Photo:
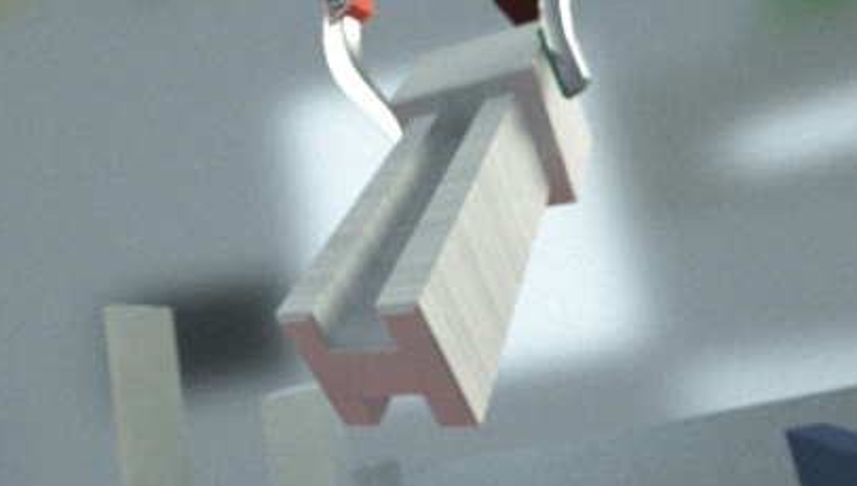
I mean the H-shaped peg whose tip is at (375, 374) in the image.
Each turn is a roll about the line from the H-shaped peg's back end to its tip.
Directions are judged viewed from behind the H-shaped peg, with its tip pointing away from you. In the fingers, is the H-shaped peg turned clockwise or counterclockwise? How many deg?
Counterclockwise, 21.7 degrees
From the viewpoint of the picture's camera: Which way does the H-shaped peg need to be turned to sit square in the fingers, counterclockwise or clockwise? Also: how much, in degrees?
Counterclockwise, 21.7 degrees
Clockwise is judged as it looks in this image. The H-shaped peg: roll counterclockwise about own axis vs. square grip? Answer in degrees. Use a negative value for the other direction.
-21.7
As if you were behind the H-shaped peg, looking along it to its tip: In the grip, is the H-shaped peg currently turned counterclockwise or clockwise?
Counterclockwise
